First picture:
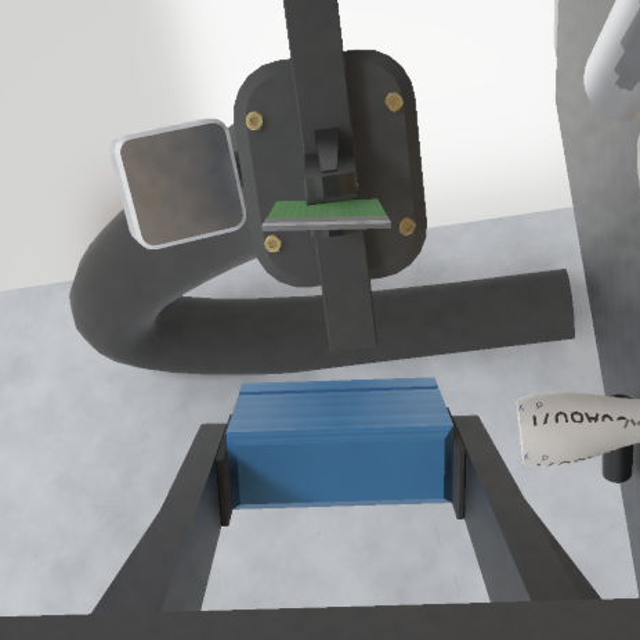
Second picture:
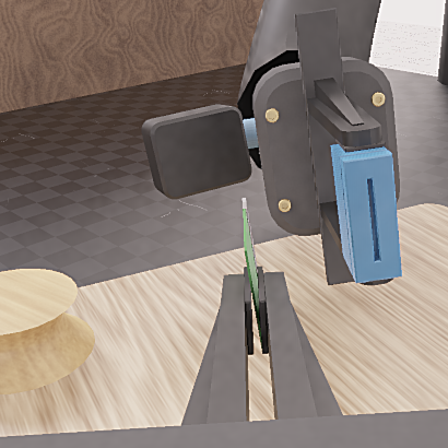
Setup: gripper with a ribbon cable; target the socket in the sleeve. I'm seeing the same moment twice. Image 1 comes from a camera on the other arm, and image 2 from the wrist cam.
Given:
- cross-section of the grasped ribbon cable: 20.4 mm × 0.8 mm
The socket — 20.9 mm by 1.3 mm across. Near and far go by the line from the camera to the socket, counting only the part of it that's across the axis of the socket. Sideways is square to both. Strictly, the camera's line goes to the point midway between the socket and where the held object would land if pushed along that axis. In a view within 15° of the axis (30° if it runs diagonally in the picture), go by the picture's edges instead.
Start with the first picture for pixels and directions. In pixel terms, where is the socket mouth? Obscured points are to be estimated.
(339, 413)

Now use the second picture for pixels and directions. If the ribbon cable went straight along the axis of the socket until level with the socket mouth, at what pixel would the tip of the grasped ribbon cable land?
(250, 235)

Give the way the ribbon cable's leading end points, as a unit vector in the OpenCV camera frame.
[-0.04, -0.33, 0.94]

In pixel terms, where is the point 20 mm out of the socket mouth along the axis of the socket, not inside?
(391, 246)

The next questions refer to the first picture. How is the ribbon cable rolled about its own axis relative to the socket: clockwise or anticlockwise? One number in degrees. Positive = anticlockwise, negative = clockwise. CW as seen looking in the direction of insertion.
1

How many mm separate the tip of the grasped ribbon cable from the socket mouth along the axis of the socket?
3 mm

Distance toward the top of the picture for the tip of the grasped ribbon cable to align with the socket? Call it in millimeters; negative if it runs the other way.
-30

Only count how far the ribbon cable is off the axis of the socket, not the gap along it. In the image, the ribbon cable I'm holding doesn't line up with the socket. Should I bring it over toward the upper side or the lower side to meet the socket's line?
lower

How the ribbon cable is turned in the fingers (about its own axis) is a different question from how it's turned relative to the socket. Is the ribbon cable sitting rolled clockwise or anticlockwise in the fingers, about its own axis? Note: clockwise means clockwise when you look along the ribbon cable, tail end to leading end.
anticlockwise

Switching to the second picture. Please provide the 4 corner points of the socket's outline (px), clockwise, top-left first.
(367, 179), (372, 178), (380, 260), (375, 261)

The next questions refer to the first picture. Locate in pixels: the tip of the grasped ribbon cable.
(326, 227)

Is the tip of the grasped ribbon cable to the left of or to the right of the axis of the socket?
left

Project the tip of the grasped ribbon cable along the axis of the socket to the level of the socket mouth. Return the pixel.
(326, 229)

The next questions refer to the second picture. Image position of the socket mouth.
(373, 221)

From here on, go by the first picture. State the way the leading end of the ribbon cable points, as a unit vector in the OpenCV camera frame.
[0.00, 0.32, -0.95]

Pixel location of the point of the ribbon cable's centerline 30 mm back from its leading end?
(327, 206)

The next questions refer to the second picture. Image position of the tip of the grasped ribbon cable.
(251, 238)

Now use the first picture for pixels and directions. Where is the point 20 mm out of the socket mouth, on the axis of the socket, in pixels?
(338, 377)
